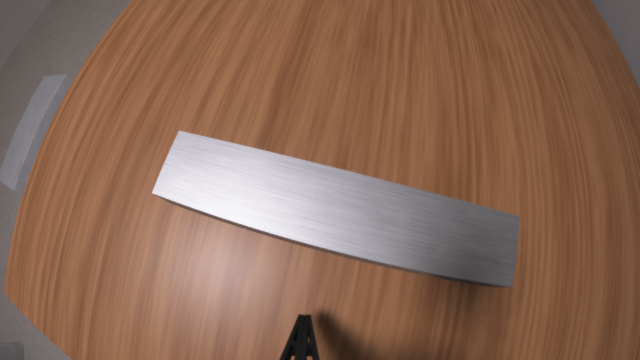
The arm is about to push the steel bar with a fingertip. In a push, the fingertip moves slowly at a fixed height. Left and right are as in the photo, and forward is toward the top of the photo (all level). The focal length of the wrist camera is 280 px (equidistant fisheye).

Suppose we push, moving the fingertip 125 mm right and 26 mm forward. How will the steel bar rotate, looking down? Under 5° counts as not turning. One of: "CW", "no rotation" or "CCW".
CCW

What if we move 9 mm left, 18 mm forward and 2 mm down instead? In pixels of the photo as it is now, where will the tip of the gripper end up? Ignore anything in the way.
(288, 286)
